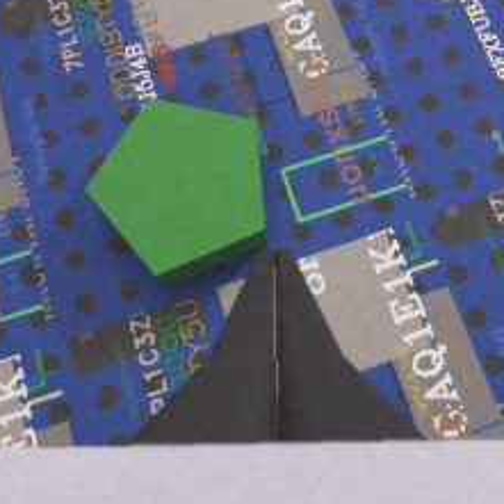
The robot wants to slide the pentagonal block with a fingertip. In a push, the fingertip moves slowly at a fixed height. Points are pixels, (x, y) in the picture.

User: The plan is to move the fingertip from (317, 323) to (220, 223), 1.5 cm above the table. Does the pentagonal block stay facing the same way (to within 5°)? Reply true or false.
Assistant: true
